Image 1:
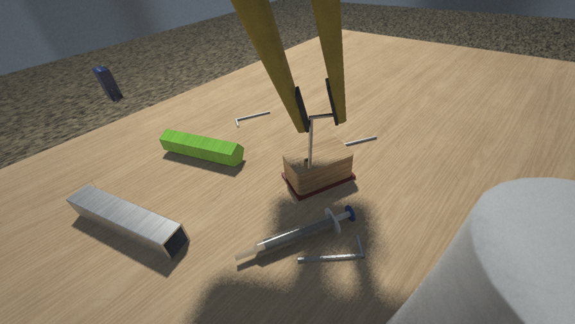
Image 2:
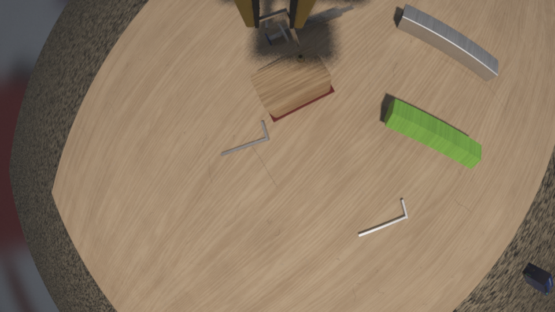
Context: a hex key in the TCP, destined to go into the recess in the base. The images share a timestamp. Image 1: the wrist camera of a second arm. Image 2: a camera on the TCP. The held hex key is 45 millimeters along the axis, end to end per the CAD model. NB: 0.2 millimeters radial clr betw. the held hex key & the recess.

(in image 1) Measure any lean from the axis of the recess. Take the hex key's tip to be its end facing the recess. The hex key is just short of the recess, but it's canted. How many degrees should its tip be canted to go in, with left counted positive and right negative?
-3°
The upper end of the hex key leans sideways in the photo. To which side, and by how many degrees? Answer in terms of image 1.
Right, 3°
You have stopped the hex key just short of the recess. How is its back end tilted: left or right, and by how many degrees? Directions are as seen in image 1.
Right, 3°
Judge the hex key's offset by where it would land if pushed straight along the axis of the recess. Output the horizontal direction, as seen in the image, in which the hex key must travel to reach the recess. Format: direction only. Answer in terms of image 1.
left
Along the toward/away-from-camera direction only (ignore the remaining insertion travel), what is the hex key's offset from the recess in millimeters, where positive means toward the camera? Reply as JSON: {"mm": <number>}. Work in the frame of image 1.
{"mm": 10}
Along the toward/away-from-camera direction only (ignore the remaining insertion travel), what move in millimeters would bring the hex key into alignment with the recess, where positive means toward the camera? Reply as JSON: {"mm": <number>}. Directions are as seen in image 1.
{"mm": -10}
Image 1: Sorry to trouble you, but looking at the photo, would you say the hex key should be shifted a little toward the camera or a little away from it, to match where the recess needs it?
away
